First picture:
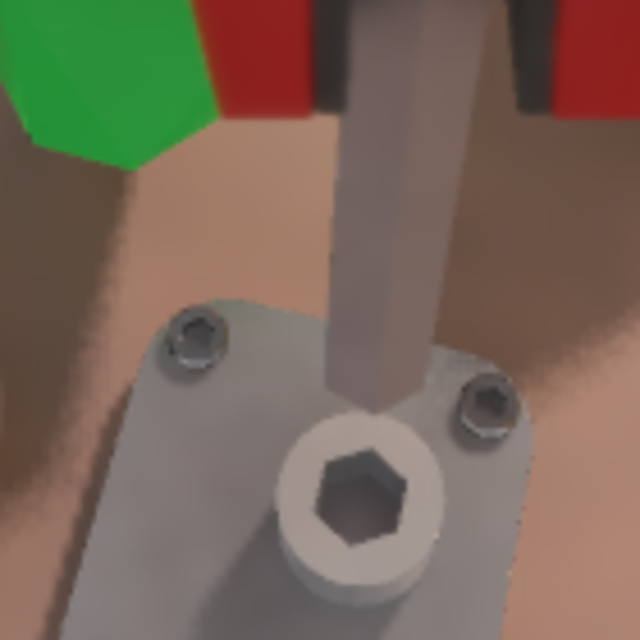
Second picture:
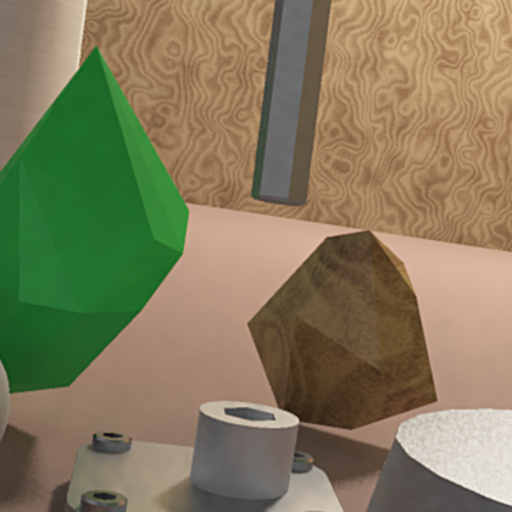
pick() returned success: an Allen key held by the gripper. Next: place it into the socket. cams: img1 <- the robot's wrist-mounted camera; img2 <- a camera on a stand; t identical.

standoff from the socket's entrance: 35.1 mm
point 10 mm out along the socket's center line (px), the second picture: (258, 355)
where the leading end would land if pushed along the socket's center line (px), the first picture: (365, 466)
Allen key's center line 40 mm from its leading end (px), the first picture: (404, 97)
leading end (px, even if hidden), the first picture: (373, 364)
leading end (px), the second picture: (278, 202)
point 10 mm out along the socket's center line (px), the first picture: (362, 473)
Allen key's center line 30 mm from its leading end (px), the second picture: (300, 19)
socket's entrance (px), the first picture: (360, 496)

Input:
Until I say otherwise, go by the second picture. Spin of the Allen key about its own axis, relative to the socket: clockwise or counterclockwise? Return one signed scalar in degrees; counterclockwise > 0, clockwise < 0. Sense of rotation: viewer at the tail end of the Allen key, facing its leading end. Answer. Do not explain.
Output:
13

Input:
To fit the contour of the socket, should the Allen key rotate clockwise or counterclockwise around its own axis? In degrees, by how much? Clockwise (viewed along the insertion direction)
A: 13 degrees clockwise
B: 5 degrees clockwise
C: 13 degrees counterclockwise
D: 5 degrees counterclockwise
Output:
A
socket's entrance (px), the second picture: (249, 414)
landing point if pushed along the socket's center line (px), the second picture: (247, 409)

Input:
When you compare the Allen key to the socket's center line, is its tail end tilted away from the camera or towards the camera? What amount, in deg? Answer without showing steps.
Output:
away, 8 degrees

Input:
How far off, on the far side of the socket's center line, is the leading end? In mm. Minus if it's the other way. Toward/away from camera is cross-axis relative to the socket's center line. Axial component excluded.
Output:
2.9
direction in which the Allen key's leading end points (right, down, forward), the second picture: [-0.13, 0.99, 0.03]

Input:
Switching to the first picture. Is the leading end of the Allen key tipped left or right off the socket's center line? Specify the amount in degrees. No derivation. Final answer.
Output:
left, 1 degree
